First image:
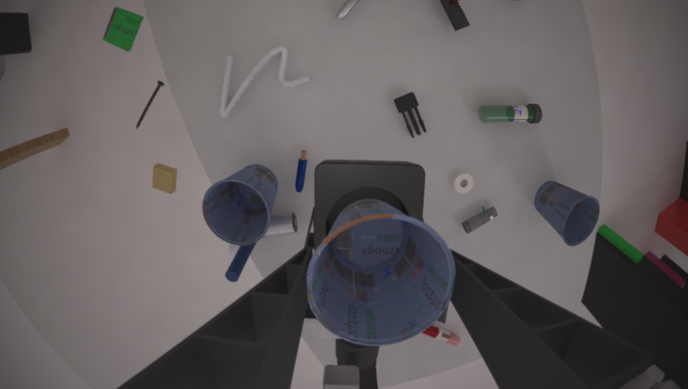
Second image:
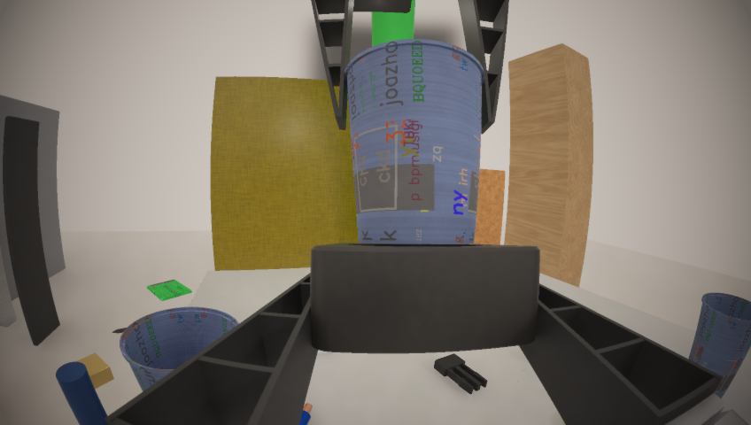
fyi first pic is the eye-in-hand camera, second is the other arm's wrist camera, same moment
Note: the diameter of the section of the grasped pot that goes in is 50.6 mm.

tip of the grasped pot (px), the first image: (368, 233)
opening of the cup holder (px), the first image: (368, 229)
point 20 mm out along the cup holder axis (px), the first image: (371, 238)
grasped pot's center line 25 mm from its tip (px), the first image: (372, 246)
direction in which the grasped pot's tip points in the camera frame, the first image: [0.00, -0.18, 0.98]
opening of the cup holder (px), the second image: (415, 245)
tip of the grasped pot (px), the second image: (416, 243)
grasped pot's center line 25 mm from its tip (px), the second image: (416, 186)
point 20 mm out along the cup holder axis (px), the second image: (415, 200)
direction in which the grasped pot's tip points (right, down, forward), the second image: [-0.01, 1.00, -0.09]
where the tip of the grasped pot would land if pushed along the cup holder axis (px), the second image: (416, 245)
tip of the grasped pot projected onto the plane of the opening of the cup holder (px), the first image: (368, 233)

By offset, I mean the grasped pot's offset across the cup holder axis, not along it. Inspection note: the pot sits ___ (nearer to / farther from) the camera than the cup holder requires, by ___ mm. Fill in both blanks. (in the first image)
Farther from, 2.8 mm

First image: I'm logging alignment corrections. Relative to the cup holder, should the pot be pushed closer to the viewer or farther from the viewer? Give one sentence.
It should be pushed closer to the viewer.
